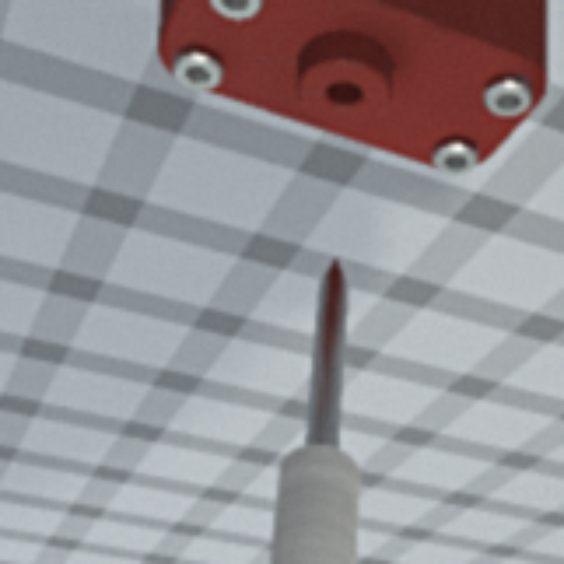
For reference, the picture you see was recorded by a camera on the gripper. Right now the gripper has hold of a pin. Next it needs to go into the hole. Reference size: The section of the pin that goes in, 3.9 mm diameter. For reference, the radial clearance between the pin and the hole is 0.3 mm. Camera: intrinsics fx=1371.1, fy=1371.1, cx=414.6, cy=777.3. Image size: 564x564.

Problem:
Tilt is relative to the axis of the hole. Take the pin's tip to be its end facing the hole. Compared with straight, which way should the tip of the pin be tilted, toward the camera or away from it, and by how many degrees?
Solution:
Toward the camera, 22°

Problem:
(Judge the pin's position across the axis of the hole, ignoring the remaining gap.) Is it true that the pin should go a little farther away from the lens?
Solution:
No

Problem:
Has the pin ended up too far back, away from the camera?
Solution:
Yes

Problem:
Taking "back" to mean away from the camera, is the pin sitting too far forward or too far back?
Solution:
too far back

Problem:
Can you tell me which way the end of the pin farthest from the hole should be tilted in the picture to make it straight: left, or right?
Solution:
Right
